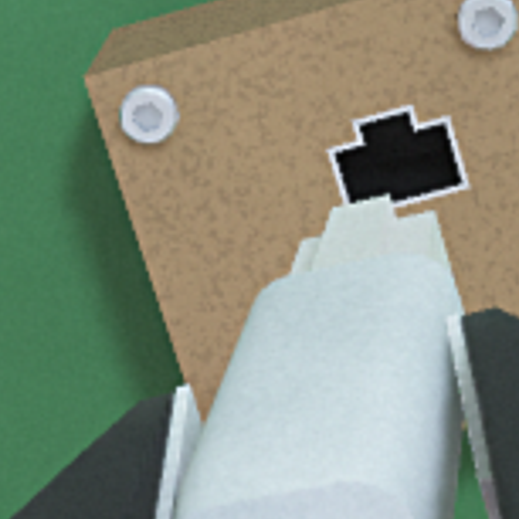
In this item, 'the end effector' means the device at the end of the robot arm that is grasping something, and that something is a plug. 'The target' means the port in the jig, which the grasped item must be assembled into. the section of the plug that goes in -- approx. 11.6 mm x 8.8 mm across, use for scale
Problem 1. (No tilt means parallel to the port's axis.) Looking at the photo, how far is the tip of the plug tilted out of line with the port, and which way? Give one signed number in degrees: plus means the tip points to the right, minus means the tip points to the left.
5°

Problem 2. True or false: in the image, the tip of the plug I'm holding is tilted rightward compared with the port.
True

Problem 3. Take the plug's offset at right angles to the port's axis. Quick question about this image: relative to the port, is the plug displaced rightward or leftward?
It's displaced leftward.

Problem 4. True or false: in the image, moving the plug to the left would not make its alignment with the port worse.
False

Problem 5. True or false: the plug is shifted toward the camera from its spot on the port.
True

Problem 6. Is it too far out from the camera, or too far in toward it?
Too far in toward the camera, 3.5 mm.
